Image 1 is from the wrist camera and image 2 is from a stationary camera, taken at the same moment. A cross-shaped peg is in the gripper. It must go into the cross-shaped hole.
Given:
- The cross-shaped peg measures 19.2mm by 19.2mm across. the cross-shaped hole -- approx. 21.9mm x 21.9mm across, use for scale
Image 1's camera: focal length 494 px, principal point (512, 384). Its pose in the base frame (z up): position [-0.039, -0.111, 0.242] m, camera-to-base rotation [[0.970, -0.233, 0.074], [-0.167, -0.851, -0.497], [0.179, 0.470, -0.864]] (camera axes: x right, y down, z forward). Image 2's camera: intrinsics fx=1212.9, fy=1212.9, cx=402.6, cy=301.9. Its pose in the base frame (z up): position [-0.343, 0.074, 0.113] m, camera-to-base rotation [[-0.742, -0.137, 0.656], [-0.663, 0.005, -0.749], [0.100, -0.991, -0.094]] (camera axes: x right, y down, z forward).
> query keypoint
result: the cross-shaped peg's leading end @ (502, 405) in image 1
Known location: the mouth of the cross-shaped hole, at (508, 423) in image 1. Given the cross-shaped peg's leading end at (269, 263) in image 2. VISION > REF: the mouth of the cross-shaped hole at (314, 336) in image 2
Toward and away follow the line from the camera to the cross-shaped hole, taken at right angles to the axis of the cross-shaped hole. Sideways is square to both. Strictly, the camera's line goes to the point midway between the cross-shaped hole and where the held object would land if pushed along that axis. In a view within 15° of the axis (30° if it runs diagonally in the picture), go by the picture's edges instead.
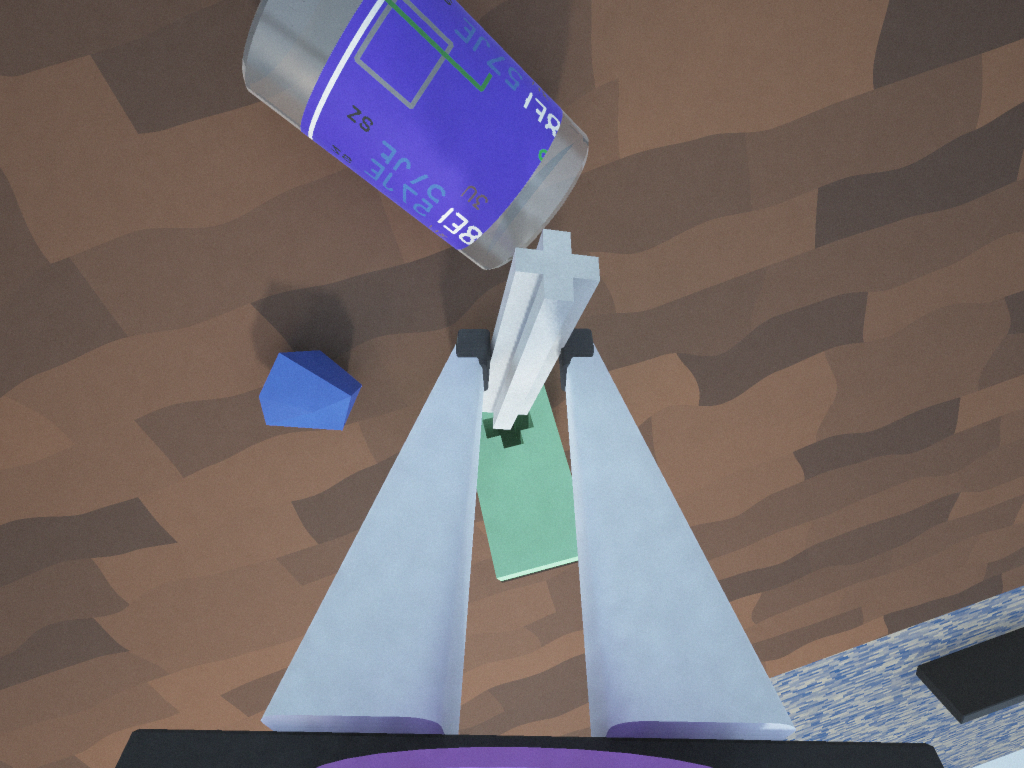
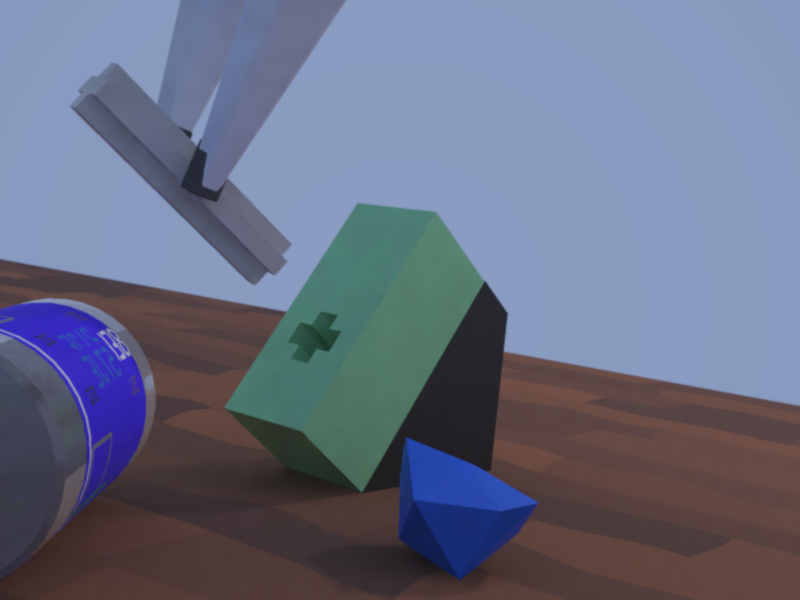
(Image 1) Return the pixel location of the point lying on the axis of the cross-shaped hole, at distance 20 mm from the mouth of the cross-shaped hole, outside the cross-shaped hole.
(506, 408)
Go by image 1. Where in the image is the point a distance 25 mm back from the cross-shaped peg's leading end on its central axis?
(513, 377)
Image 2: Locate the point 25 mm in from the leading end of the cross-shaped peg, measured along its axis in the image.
(222, 215)
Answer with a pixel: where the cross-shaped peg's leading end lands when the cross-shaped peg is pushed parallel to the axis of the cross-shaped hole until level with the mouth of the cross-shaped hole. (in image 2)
(325, 326)
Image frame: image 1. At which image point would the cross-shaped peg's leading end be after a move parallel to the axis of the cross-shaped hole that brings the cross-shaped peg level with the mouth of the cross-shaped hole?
(505, 434)
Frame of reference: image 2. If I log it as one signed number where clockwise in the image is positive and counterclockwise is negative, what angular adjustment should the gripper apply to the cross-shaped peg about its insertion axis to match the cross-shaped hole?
-15°
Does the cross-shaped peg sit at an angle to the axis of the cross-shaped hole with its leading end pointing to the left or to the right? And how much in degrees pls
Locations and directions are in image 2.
3° right
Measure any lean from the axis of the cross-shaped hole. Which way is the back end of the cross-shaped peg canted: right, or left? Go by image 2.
It's canted left.
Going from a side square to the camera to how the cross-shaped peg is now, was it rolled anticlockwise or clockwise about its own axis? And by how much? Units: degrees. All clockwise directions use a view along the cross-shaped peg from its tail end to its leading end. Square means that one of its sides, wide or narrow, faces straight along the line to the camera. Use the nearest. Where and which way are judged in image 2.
9° anticlockwise
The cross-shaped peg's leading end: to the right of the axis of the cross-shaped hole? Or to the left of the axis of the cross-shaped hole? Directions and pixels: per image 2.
Right
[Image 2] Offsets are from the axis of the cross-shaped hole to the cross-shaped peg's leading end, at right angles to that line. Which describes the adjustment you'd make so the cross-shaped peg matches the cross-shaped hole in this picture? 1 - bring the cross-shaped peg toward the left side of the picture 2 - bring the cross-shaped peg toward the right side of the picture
1
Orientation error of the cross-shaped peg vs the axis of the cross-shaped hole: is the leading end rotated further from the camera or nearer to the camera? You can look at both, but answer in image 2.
Nearer
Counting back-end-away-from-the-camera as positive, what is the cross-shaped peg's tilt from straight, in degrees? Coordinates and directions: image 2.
10 degrees
